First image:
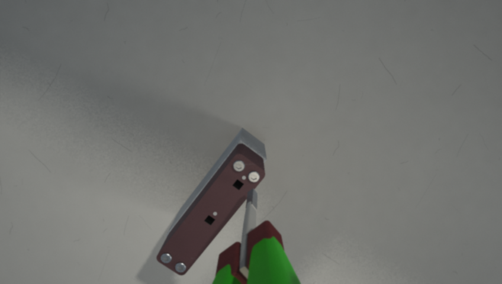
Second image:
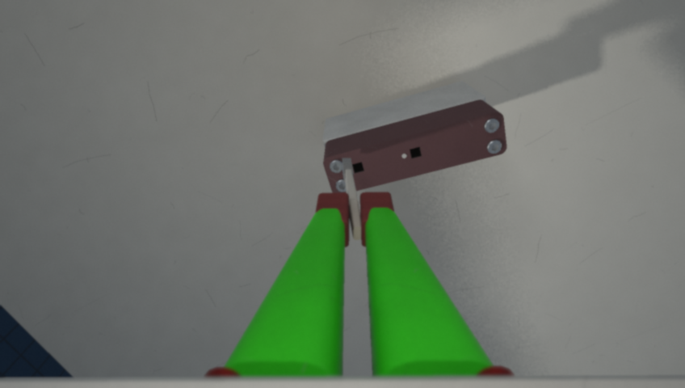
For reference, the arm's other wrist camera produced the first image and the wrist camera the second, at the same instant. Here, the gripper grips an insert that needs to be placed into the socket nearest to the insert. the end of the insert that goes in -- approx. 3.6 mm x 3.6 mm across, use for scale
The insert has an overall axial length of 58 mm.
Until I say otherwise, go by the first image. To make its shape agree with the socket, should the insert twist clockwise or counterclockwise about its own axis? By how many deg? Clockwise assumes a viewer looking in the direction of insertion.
Unclear from this view: somewhere between 8.0° counterclockwise and 38.0° counterclockwise. A closer look or another angle would help.

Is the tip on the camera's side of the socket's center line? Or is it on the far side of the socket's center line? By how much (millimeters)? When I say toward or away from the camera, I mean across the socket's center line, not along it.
far side, 0.8 mm

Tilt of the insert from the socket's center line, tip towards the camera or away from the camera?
towards

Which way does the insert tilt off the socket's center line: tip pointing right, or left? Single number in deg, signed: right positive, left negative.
+1.7

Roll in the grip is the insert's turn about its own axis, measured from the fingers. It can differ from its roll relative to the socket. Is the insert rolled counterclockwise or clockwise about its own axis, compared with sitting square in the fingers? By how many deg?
Hard to tell from this view: probably between 9.0° clockwise and 22.0° counterclockwise. A closer look or another angle would help.
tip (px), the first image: (252, 192)
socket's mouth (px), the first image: (238, 184)
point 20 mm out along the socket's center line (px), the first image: (235, 200)
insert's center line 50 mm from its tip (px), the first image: (247, 256)
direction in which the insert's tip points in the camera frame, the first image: [0.04, -0.26, 0.96]
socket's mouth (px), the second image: (358, 167)
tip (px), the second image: (346, 161)
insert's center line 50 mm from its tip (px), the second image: (355, 220)
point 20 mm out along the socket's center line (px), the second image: (359, 186)
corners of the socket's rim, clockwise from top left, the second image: (352, 164), (361, 162), (363, 170), (354, 173)
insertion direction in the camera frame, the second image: [0.00, -0.43, 0.90]
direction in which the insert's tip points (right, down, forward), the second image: [-0.05, -0.43, 0.90]
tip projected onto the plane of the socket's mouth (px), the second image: (346, 155)
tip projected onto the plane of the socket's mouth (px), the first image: (252, 187)
